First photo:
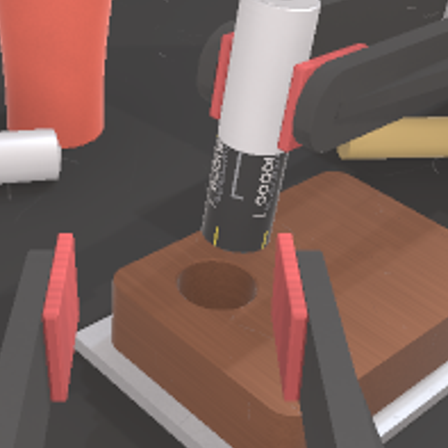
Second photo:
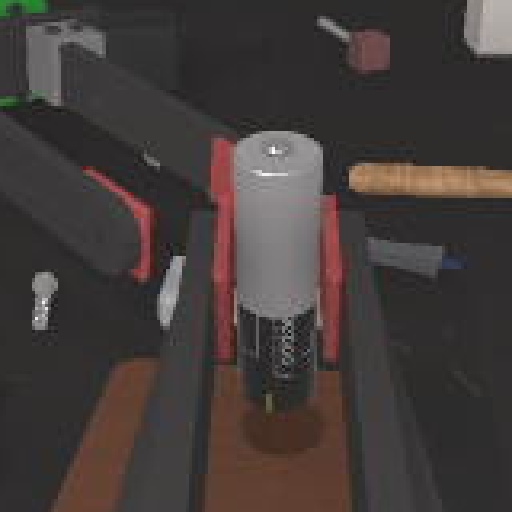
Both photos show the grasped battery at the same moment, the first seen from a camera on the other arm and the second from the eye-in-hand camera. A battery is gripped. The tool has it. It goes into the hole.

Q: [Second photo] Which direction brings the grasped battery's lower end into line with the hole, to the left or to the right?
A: Right

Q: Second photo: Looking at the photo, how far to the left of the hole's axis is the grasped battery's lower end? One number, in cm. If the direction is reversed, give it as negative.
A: +0.11

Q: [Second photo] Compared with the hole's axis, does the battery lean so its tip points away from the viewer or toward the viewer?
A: Away

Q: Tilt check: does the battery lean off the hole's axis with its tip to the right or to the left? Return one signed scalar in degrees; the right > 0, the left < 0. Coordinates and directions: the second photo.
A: 0.0

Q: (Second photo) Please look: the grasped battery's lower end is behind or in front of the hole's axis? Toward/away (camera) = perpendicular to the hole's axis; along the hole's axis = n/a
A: In front

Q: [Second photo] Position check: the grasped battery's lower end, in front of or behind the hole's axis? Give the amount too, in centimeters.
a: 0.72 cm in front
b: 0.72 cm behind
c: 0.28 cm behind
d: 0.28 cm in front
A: d
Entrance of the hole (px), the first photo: (217, 283)
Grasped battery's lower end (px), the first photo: (235, 235)
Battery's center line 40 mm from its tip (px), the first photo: (271, 49)
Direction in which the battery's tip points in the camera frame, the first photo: [-0.13, 0.81, 0.57]
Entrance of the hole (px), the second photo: (283, 424)
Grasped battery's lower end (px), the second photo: (277, 386)
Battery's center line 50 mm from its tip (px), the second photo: (277, 150)
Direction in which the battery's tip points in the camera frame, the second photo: [0.00, 0.82, 0.58]
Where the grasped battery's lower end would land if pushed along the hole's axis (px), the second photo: (277, 433)
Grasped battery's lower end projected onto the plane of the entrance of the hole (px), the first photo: (229, 280)

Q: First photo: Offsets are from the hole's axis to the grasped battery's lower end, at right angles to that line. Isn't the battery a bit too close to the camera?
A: No
